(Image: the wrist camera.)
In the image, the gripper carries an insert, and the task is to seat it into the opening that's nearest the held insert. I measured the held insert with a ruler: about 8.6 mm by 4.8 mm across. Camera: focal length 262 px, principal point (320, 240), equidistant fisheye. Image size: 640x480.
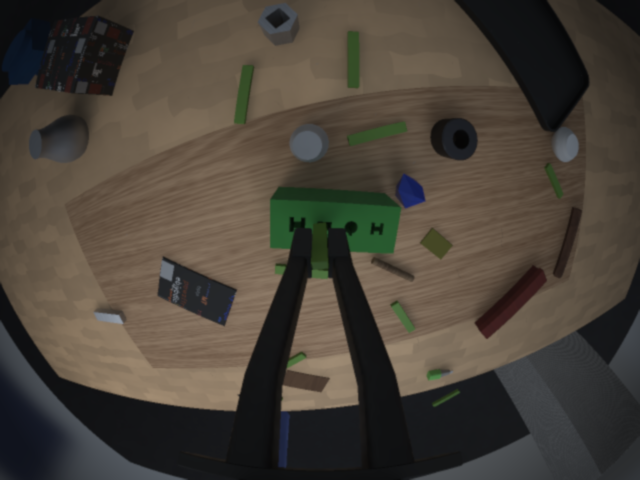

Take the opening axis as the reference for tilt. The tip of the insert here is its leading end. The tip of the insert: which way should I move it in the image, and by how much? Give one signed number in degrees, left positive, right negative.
2°
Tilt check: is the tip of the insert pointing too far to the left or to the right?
right
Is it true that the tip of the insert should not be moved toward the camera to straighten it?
Yes
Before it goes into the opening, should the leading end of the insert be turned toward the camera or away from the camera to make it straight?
away
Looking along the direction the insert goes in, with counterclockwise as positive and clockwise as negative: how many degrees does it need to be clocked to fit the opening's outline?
-11°
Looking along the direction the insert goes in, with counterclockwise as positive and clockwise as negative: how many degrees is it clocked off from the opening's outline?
11°
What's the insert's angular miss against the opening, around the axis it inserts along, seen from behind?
11 degrees counterclockwise
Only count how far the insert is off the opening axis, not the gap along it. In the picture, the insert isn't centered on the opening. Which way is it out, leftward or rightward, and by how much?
Leftward, 3 mm
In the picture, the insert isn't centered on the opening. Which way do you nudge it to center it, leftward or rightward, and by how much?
Rightward, 3 mm
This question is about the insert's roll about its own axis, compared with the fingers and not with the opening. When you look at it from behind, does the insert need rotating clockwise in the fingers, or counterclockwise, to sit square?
clockwise
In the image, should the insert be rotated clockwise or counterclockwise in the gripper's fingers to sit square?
clockwise
